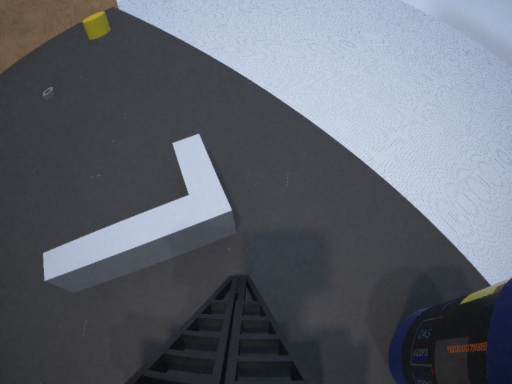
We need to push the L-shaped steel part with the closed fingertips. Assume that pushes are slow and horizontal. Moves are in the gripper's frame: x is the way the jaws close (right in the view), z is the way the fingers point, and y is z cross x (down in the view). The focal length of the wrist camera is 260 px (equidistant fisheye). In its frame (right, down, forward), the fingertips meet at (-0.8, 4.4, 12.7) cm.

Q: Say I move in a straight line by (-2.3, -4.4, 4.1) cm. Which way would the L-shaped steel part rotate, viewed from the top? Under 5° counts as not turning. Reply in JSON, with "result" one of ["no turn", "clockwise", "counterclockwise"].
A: {"result": "counterclockwise"}

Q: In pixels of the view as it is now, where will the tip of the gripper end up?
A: (207, 181)

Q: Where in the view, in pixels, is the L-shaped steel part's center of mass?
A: (151, 226)
